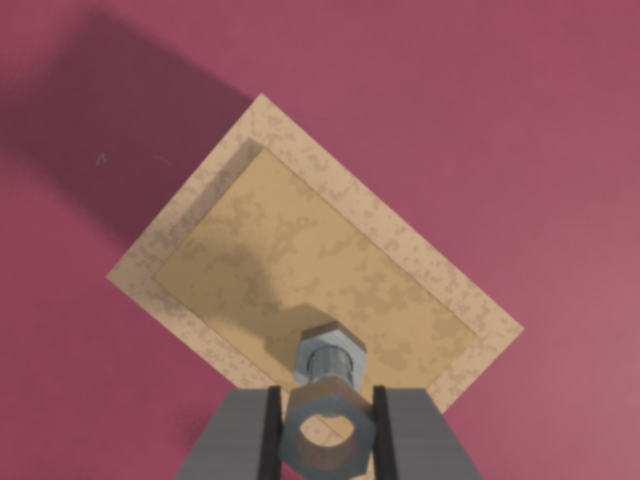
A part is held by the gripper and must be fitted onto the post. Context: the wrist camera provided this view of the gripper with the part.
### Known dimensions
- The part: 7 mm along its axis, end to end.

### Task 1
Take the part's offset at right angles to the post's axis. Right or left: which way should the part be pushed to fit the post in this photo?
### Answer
It should be pushed to the right.
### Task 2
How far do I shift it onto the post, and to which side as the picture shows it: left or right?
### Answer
1 mm to the right
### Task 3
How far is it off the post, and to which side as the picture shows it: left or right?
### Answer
1 mm to the left
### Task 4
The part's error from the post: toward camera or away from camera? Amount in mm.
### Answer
Away from camera, 1 mm.
